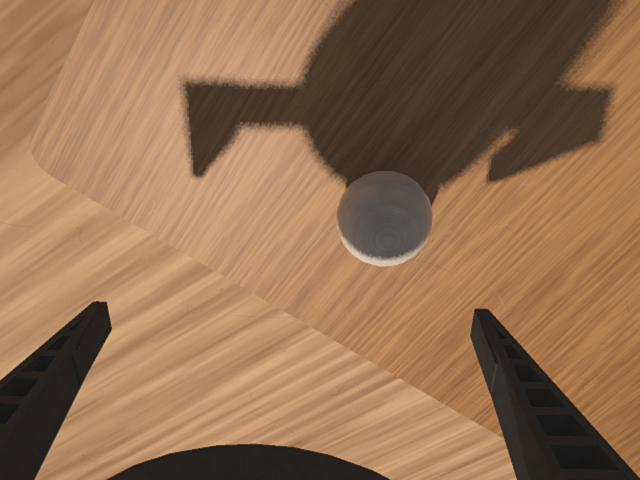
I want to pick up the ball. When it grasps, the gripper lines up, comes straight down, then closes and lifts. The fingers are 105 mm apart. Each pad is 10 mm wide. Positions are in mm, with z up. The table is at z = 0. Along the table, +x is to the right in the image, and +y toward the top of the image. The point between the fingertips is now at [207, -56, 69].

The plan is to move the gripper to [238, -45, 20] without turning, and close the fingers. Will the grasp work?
Yes

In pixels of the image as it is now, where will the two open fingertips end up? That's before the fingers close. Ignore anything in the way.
[238, 209] and [534, 214]
